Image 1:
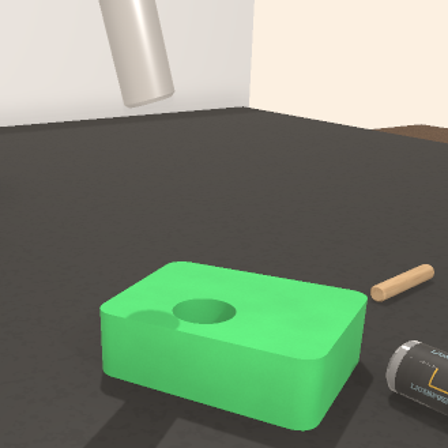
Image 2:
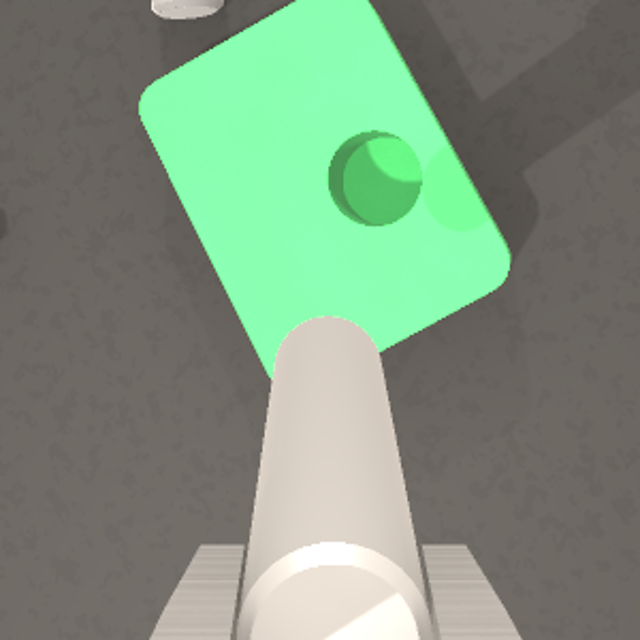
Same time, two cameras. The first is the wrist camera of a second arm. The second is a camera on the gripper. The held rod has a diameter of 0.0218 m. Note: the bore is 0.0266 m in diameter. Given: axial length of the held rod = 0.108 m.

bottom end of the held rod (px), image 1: [150, 102]
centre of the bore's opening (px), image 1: [204, 310]
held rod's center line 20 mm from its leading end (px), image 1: [138, 52]
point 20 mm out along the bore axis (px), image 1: [205, 265]
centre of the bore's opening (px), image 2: [374, 178]
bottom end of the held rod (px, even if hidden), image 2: [327, 367]
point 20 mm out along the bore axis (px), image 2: [364, 175]
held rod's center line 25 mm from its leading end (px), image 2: [328, 406]
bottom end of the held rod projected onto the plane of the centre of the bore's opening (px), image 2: [377, 329]
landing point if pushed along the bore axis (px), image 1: [152, 281]

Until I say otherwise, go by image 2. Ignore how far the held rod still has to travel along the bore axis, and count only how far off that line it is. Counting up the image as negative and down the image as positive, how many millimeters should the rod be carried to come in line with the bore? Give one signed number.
-41.0 mm

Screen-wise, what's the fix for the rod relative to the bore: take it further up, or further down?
Take it further up on the screen.

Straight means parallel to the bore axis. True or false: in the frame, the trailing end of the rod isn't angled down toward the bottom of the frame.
False

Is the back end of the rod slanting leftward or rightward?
It slants rightward.

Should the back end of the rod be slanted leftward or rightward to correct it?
It should be slanted leftward.

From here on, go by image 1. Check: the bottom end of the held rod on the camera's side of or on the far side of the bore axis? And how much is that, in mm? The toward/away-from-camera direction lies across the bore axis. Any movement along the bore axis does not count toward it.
33.8 mm to the far side

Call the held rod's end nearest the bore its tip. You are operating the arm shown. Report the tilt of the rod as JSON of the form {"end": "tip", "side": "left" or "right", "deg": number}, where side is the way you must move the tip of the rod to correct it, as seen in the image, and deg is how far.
{"end": "tip", "side": "left", "deg": 13}
